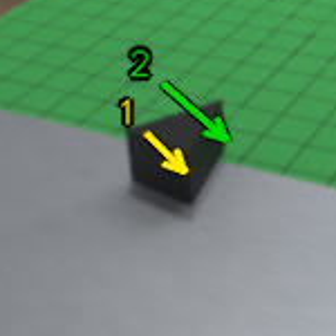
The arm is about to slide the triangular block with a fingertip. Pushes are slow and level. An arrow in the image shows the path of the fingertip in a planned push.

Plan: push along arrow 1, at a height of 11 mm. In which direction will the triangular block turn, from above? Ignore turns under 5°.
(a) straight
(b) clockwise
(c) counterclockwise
c
